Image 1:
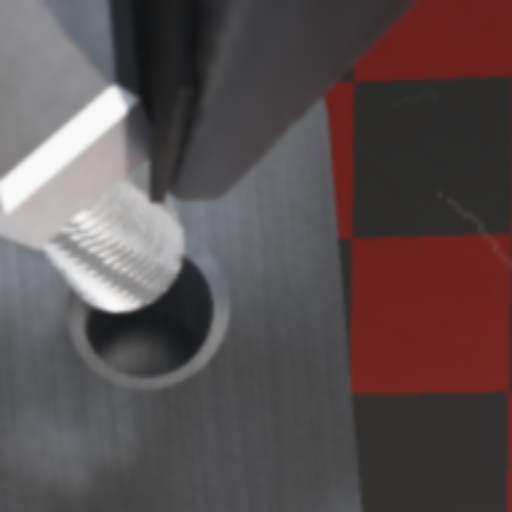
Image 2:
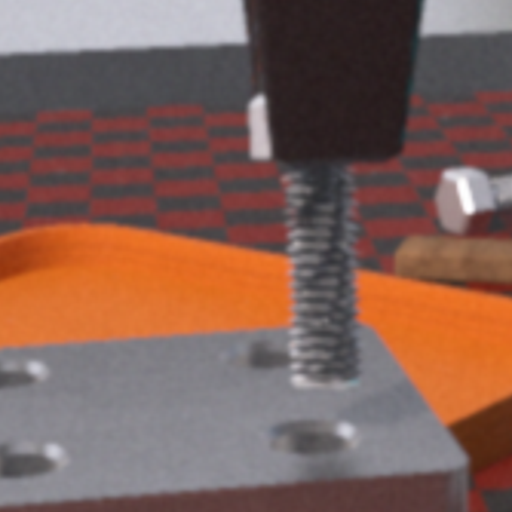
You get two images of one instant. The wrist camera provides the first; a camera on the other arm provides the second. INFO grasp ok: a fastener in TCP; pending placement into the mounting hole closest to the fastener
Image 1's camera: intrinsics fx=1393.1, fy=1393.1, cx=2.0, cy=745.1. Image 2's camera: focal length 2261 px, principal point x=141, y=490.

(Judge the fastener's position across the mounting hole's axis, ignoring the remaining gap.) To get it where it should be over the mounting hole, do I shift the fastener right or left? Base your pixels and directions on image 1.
right

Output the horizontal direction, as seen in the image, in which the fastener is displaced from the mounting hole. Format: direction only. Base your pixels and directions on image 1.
left

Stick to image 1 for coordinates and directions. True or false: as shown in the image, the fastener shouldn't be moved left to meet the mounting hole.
True

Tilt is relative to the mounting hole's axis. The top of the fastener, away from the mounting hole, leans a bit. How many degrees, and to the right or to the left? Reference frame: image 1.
10.7° to the left

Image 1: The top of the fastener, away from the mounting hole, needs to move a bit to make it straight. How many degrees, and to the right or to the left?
10.7° to the right

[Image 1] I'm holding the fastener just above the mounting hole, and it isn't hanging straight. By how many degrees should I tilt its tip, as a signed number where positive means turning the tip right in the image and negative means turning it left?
-10.7°

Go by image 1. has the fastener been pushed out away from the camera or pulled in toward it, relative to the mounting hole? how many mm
pushed out away from the camera, 2.6 mm
